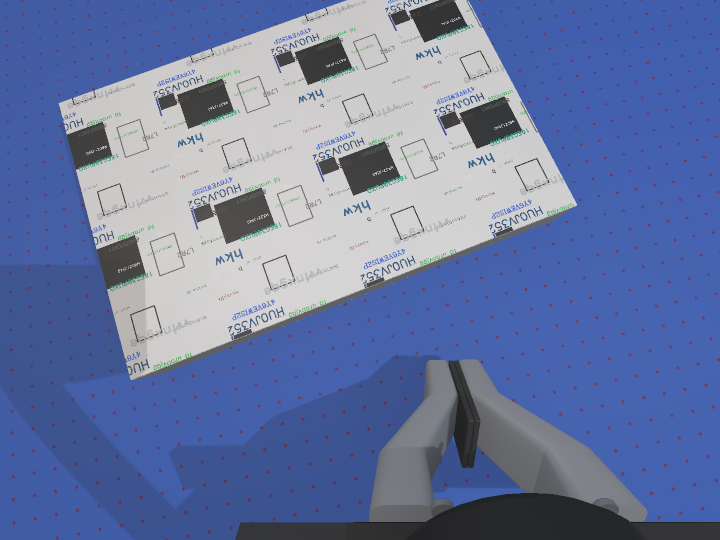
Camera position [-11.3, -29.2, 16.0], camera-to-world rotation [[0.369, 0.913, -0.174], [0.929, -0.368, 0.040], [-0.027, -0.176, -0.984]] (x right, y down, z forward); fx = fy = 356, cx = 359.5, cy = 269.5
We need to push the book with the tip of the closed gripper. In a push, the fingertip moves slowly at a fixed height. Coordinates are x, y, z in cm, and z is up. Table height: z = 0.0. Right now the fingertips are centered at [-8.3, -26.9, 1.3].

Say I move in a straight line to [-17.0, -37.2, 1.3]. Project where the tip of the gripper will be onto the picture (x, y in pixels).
[143, 278]

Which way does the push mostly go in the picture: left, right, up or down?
left

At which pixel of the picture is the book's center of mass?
[309, 163]

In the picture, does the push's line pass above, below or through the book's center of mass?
Below it

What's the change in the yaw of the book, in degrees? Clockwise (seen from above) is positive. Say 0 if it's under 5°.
23
